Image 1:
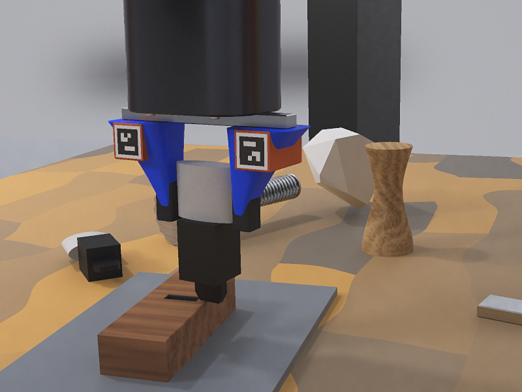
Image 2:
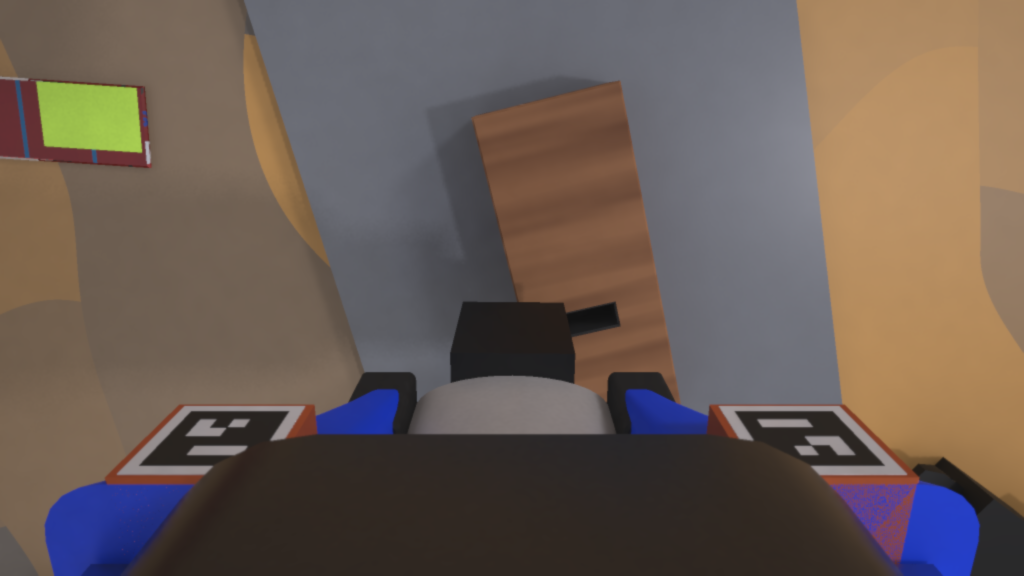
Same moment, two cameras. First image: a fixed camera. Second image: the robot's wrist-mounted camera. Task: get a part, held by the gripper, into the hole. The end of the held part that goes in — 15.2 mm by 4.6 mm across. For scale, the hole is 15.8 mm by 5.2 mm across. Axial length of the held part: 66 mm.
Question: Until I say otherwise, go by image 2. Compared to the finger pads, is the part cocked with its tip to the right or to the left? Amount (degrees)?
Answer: 0°

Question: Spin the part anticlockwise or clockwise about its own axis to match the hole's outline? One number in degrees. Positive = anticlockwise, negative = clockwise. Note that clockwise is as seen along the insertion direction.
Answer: 14
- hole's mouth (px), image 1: (182, 297)
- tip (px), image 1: (211, 300)
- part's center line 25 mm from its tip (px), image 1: (209, 250)
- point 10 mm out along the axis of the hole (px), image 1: (181, 278)
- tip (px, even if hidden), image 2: (513, 329)
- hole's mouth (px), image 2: (582, 322)
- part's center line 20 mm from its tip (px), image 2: (512, 363)
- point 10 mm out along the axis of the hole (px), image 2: (586, 337)
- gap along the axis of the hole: 0.7 mm
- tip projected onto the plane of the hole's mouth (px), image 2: (513, 328)
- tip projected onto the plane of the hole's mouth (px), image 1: (211, 302)

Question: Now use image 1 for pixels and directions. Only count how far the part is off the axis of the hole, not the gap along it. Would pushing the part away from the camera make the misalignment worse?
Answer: No

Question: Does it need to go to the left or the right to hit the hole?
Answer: left

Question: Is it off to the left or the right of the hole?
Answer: right

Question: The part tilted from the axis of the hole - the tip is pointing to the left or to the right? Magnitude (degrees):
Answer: 0°
